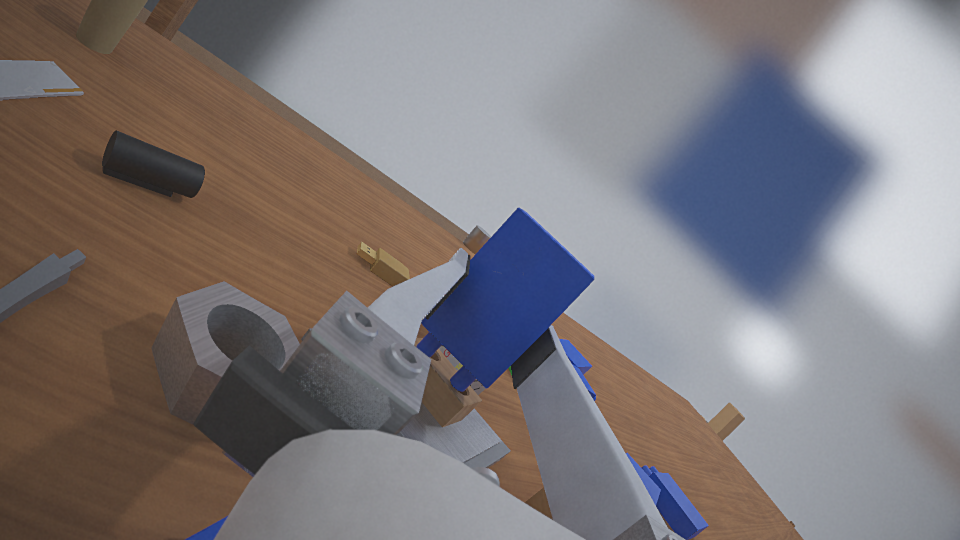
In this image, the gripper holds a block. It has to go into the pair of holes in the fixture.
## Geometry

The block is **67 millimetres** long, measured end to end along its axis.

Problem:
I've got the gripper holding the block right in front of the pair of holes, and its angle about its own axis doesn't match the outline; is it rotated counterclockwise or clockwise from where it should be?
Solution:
It's rotated 13° counterclockwise from where it should be.

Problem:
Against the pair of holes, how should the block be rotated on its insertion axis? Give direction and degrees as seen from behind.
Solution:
Clockwise 13°

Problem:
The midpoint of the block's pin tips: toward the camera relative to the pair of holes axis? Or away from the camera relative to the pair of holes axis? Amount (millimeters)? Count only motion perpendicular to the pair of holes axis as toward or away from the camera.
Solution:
6.3 mm toward

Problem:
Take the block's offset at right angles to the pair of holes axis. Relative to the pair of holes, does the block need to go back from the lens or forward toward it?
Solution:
Back from the lens, 6.3 mm.

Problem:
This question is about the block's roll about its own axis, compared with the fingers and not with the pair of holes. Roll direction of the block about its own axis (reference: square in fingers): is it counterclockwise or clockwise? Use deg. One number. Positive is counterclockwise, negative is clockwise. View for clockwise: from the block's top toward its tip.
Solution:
-19

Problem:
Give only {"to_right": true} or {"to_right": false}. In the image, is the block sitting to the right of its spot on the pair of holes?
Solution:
{"to_right": false}

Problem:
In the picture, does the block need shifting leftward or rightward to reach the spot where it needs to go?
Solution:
It needs shifting rightward.

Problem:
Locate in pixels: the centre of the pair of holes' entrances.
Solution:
(446, 369)

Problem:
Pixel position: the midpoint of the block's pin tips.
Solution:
(439, 368)

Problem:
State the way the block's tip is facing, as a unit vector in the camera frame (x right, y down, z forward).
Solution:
[-0.66, 0.72, 0.19]

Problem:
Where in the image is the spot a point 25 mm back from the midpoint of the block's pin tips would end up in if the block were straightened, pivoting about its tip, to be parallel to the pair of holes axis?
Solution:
(481, 324)

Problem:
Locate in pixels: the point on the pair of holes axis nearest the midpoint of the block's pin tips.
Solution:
(447, 368)

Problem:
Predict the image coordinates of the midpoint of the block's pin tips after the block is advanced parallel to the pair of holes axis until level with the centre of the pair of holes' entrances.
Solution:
(438, 370)
